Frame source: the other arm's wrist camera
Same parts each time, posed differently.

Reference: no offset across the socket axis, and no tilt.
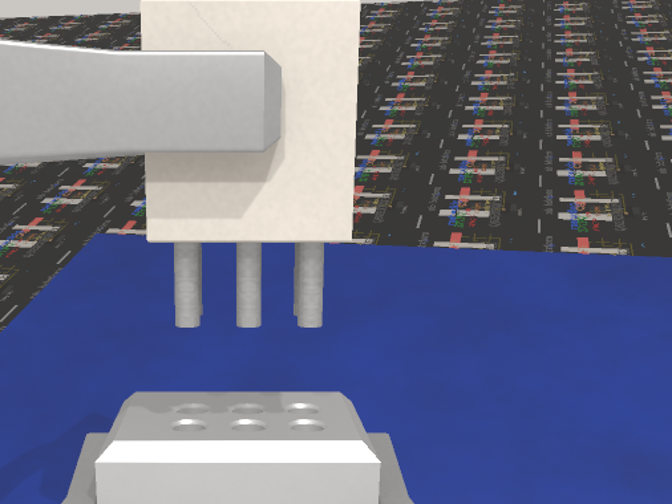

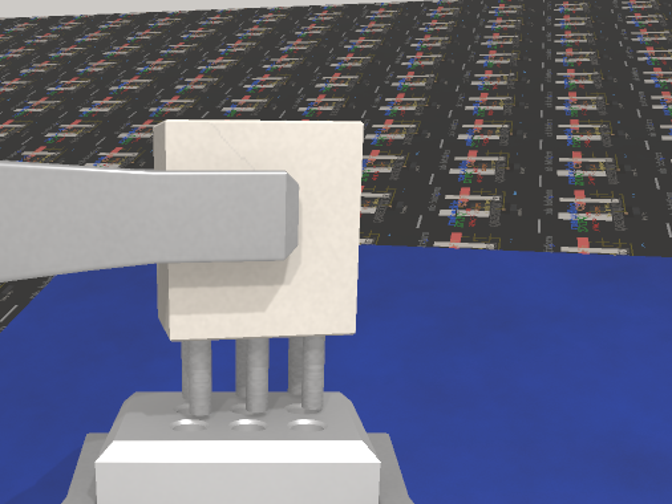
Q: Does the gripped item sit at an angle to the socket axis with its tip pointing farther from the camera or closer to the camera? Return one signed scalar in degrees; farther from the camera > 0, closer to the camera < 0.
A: 0
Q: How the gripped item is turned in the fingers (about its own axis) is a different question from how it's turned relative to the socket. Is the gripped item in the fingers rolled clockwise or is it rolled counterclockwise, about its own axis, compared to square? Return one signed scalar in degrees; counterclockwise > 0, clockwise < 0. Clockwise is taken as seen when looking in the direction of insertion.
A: 0
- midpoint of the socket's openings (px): (247, 416)
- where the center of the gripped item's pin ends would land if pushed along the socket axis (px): (251, 407)

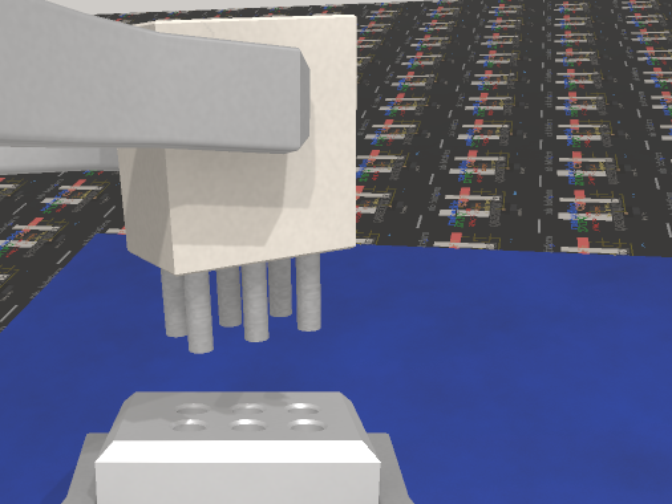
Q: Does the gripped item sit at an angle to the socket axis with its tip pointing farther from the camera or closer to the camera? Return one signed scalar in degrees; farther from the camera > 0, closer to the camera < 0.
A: 6
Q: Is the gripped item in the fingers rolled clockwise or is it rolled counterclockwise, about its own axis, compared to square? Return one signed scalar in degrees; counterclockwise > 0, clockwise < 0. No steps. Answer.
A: -1
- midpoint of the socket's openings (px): (247, 416)
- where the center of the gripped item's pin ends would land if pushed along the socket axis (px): (243, 416)
